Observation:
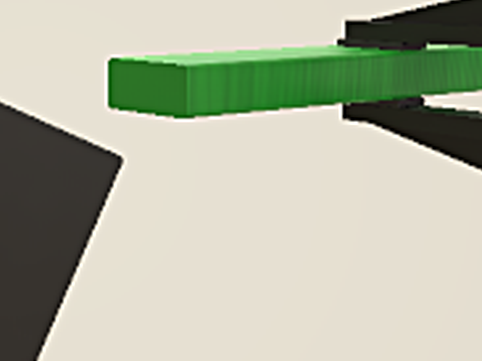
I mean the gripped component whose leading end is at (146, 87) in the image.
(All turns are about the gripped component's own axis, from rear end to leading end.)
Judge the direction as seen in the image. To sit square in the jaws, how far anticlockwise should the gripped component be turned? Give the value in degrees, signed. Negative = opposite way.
0
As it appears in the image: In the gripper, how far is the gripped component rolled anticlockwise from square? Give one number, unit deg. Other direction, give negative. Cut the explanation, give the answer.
0
